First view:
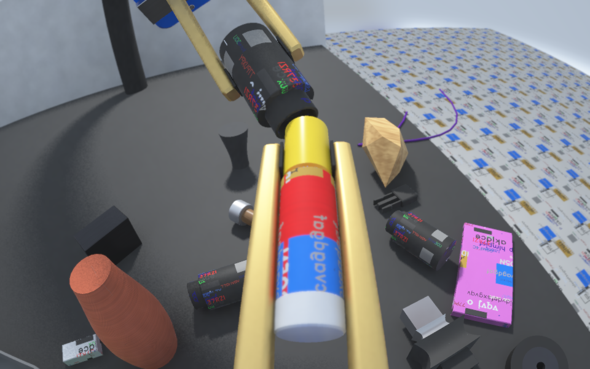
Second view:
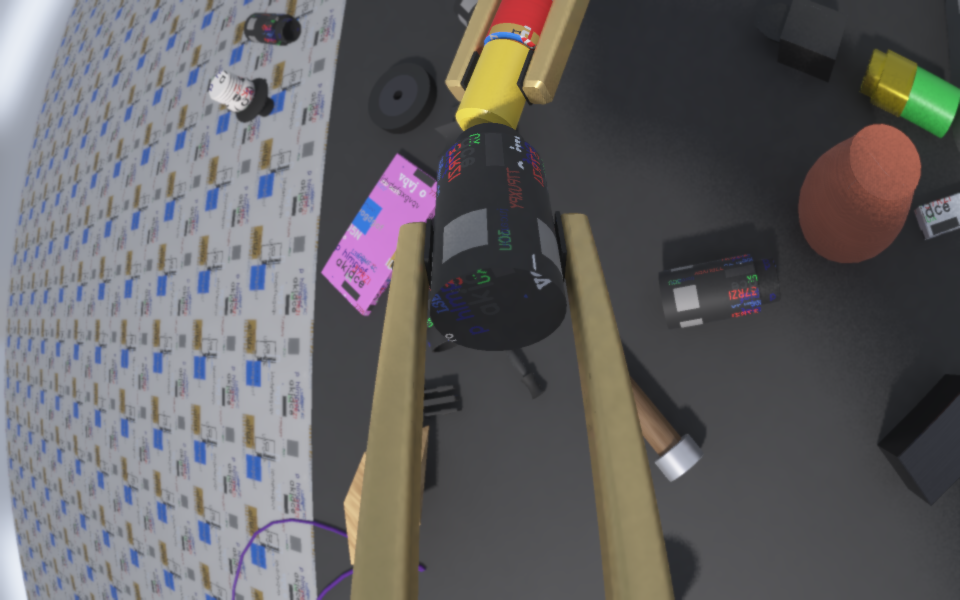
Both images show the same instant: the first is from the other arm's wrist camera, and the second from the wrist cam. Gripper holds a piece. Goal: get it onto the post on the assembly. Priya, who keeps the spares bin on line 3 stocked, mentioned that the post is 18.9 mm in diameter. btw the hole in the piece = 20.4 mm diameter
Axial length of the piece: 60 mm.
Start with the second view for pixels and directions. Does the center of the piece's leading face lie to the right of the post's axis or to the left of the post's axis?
right
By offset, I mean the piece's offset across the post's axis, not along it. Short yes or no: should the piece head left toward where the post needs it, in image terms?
Yes
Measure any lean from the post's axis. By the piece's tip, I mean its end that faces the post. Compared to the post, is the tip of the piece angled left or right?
Left.
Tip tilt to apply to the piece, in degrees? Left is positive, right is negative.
-13°
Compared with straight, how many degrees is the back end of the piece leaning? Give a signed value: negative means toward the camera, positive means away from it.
-32°
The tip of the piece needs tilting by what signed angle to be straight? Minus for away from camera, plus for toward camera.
+32°
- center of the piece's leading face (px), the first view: (297, 123)
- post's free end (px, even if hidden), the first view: (306, 129)
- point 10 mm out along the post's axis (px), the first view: (306, 116)
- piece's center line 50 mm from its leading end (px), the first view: (252, 56)
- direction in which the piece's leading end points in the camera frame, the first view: [0.48, 0.82, -0.32]
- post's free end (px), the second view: (482, 130)
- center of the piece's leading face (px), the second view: (489, 153)
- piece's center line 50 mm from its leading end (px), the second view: (496, 278)
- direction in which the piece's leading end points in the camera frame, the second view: [-0.02, -0.78, 0.62]
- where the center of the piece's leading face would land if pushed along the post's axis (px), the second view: (496, 134)
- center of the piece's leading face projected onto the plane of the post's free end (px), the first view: (297, 133)
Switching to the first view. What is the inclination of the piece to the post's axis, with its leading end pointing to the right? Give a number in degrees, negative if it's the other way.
29
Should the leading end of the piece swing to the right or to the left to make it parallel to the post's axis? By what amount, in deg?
left, 29°
